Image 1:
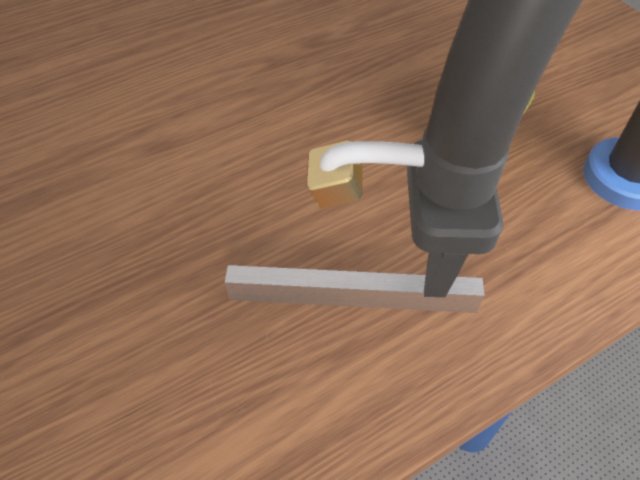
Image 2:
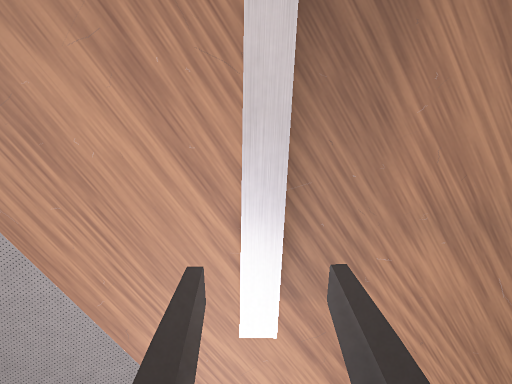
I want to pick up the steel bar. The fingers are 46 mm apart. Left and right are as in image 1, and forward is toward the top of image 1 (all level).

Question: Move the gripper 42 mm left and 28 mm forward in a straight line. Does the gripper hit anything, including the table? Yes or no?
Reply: No
